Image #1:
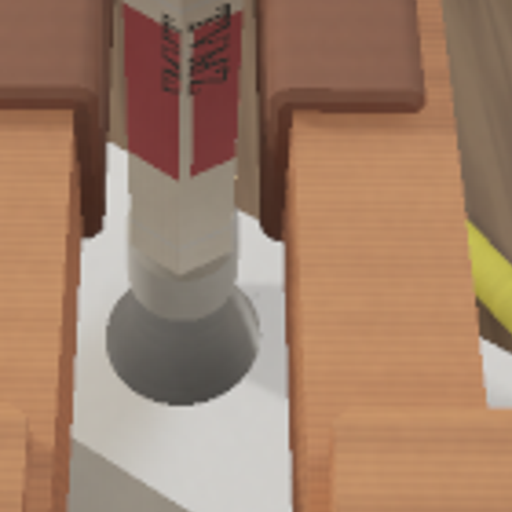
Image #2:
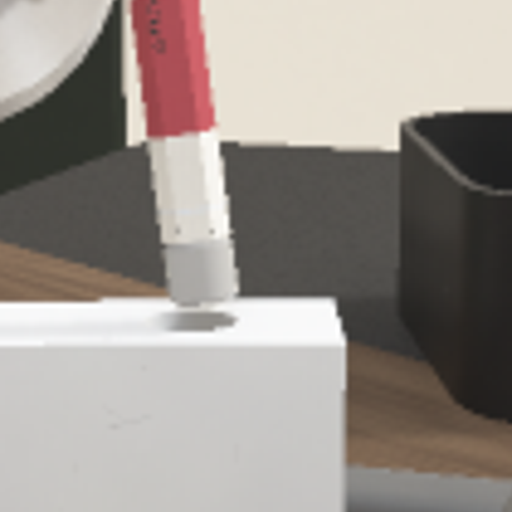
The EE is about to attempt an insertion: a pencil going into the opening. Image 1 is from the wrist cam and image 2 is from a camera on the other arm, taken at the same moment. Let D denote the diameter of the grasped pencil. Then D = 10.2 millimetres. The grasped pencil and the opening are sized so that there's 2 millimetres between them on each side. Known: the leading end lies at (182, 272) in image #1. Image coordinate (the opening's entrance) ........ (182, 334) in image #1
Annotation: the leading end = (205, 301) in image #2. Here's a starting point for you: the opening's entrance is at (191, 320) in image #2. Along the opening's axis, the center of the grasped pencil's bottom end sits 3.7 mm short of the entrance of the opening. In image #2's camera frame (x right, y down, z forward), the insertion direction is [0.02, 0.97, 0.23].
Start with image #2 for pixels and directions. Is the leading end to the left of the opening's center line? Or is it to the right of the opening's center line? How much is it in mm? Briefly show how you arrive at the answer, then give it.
Leading end at (205, 301), opening at (191, 320)
Gap along the axis ≈ 3.7 mm
Pushed straight in, it lands at (205, 325)
Its miss has a component of 14.1 px to the right
Scale that way ≈ 6.68 px/mm
Offset = 14.1 / 6.68 = 2.1 mm
So: Right, 2.1 mm
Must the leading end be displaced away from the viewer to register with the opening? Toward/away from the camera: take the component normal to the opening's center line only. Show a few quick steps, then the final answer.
Image #2: leading end at (205, 301), opening at (191, 320)
Image #1: leading end at (182, 272), opening at (182, 334)
Let g be the gap along the axis, d the offset away from image #2's camera, and s the offset to the right in image #2
s ≈ 2.1 mm
In image #2 it looks 2.8 mm out along the axis: 0.97 g + 0.24 d = 2.8
In image #1 it looks 5.3 mm out along the axis: 0.56 g - 0.65 d + 0.51 s = 5.3
Solving: g = 3.7 mm, d = -3.3 mm
So: Yes
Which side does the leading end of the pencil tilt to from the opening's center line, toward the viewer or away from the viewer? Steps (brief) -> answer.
If it were straight, the pencil would be seen about 77° from end-on
It's seen about 83° from end-on
Its rear end leans 83 - 77 = 6° away from the viewer, so its leading end points toward the viewer
So: Toward
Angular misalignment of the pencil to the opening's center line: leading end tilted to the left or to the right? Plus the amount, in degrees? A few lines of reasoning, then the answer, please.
Leading end at (205, 301)
30 mm back along its center line: (177, 101)
If it were straight, that would be at (203, 101)
The difference has a component of 26.1 px to the left
At about 6.84 px/mm, that's 26.1 / 6.84 = 3.8 mm
Its rear end leans asin(3.8 / 30) = 7° that way, so its leading end points to the right
So: Right, 7°
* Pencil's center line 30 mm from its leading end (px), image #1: (184, 94)
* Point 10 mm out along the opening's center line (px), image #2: (190, 255)
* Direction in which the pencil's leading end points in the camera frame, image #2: [0.14, 0.98, 0.12]
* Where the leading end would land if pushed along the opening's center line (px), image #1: (184, 296)
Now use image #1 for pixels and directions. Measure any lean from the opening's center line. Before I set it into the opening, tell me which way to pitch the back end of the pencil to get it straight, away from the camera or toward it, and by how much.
Away from the camera by 9°
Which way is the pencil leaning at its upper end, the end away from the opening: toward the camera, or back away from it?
Toward the camera
